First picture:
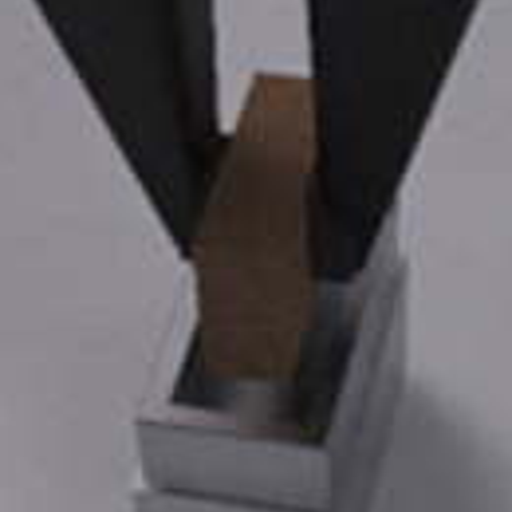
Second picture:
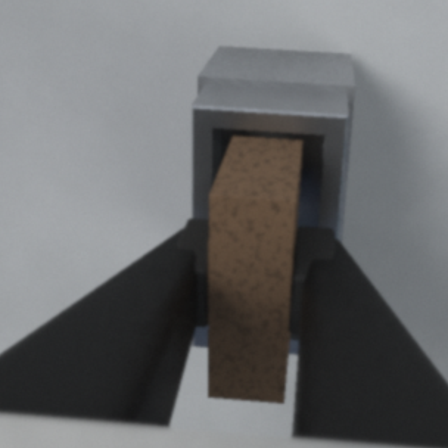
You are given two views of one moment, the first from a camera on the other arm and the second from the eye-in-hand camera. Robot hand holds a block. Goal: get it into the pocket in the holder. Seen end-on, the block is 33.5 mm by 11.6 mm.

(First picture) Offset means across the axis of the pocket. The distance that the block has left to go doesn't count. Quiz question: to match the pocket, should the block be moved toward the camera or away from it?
Toward it

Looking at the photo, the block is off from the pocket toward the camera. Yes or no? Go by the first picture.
No
